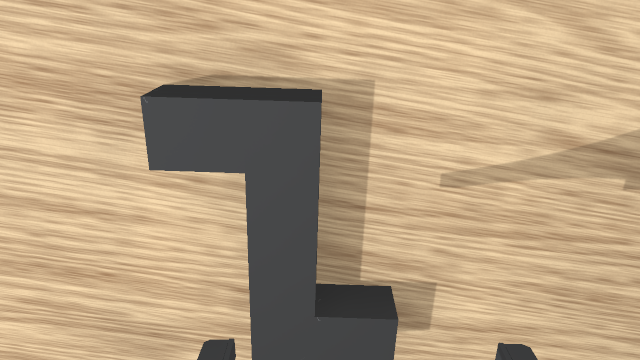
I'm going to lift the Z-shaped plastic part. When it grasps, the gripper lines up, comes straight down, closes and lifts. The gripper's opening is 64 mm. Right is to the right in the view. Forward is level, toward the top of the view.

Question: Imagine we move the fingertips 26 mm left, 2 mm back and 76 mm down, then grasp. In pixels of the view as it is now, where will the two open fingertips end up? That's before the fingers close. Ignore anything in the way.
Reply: (207, 215) and (364, 217)

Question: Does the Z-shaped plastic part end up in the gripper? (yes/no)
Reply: yes

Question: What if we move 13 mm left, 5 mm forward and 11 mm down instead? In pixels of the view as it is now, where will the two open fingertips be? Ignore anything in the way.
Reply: (192, 302) and (434, 306)
